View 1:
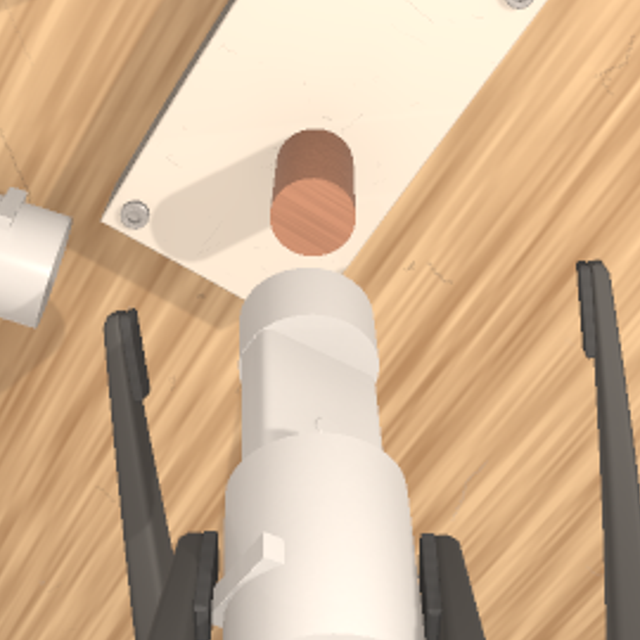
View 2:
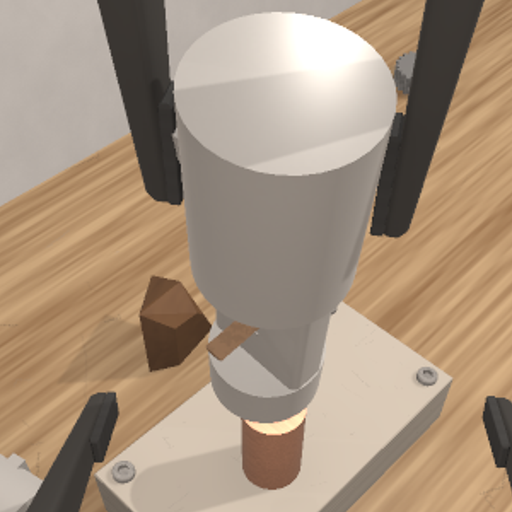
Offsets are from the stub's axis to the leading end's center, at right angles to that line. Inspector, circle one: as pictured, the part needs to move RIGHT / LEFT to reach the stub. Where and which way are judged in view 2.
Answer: Right

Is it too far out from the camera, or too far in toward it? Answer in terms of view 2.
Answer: Too far in toward the camera, 7.9 mm.

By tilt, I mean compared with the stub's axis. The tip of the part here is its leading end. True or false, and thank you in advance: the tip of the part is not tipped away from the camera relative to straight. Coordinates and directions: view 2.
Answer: False
